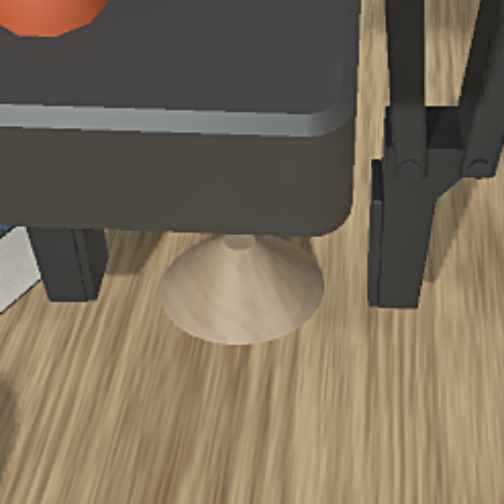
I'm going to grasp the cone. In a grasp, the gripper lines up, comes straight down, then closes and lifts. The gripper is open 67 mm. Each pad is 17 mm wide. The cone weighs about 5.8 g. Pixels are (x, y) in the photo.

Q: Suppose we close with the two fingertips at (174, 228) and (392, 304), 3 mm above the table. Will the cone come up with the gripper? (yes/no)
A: no
